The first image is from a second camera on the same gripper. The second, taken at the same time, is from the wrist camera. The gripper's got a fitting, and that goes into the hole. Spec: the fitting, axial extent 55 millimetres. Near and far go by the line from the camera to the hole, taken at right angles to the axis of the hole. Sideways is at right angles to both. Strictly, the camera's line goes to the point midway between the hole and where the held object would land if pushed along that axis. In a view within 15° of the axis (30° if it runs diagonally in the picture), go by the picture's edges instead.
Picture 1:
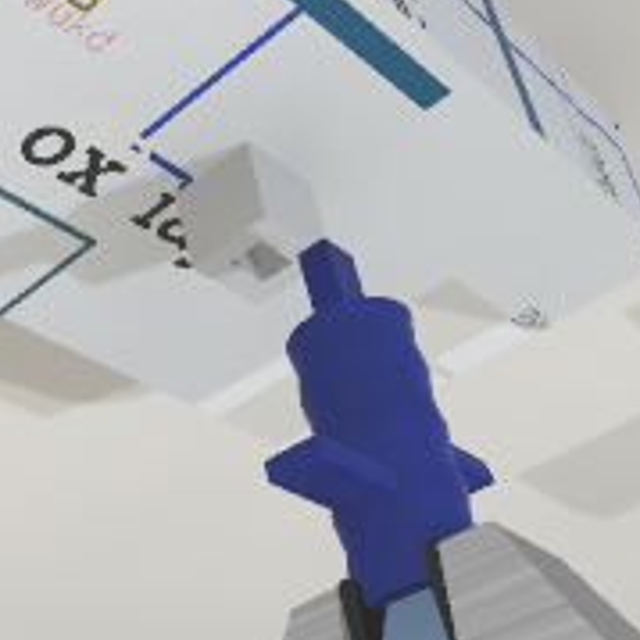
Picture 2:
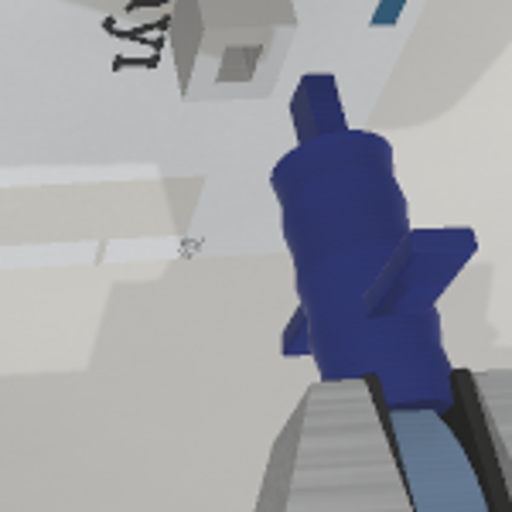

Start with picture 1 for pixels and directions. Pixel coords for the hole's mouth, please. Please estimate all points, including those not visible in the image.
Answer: (262, 263)
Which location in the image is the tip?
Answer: (324, 254)
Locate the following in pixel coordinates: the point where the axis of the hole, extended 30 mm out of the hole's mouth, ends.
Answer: (356, 630)
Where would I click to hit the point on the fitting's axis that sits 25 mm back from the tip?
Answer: (417, 568)
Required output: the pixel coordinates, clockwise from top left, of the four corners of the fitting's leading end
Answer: (296, 253), (324, 235), (351, 254), (324, 271)
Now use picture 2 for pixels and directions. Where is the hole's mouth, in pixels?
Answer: (238, 64)
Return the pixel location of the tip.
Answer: (310, 88)
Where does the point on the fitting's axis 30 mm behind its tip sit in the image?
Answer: (407, 462)
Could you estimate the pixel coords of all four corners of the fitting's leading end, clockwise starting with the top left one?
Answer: (302, 73), (333, 72), (318, 102), (288, 104)
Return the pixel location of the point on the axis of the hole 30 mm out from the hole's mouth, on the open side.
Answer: (326, 427)
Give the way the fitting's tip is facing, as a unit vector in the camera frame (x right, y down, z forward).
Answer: [-0.09, -0.90, 0.43]
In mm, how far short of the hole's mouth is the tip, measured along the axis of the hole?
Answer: 3 mm
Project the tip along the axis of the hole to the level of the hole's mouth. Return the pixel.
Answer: (303, 61)
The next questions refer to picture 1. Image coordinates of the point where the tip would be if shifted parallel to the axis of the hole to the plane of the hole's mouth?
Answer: (316, 225)
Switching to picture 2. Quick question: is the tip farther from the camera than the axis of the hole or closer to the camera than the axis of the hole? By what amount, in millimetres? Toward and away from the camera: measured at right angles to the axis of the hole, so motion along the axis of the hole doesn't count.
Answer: Farther, 2 mm
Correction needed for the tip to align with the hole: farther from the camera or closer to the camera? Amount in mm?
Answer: Closer, 2 mm
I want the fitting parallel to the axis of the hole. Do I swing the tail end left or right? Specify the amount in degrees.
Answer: Right, 1°
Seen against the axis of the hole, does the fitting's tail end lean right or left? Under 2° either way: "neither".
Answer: neither
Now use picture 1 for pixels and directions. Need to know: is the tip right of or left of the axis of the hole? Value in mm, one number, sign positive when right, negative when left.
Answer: 4
